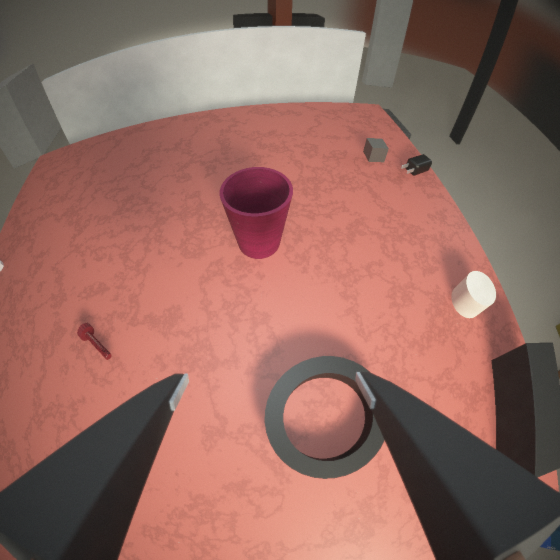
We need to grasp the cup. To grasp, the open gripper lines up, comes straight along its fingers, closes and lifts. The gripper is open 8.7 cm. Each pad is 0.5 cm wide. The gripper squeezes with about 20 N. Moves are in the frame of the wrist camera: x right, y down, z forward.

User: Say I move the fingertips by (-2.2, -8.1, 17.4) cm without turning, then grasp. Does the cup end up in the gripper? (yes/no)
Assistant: no

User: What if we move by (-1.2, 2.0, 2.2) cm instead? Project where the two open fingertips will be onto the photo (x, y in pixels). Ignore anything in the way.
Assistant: (183, 394) and (325, 395)

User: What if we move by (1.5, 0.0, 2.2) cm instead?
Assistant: (225, 366) and (370, 363)

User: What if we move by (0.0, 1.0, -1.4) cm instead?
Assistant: (182, 405) and (361, 403)

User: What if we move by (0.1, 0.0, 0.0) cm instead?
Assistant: (189, 377) and (356, 376)

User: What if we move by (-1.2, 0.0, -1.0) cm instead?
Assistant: (159, 381) and (335, 383)

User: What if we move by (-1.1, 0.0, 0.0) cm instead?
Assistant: (169, 375) and (334, 377)

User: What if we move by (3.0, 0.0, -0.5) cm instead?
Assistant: (243, 383) and (410, 374)

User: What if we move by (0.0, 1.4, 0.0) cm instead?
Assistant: (190, 401) and (353, 400)
